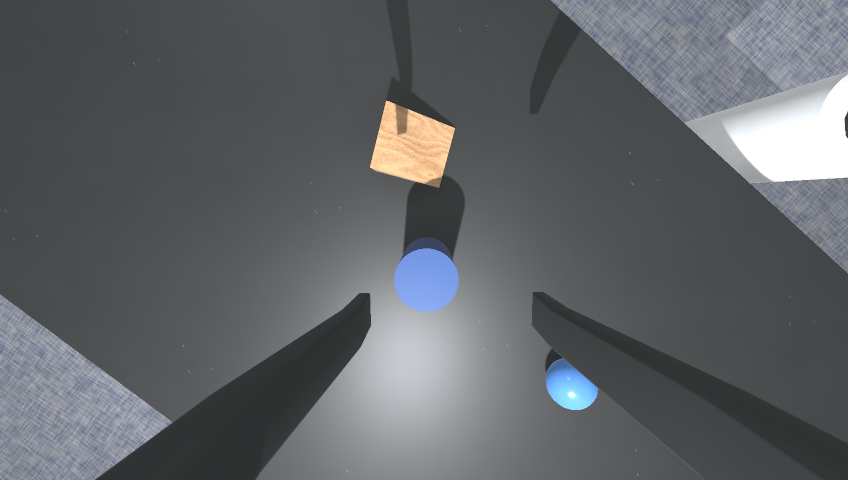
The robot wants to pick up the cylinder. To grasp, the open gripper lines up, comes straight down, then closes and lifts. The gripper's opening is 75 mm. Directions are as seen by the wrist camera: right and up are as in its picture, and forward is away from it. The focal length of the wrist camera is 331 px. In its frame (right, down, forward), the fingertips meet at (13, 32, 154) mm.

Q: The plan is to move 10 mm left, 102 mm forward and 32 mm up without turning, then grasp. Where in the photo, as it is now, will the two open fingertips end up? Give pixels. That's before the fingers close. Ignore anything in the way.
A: (379, 240) and (476, 239)

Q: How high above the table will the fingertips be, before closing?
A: 49 mm

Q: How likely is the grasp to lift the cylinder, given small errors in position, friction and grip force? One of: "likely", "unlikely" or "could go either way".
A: unlikely
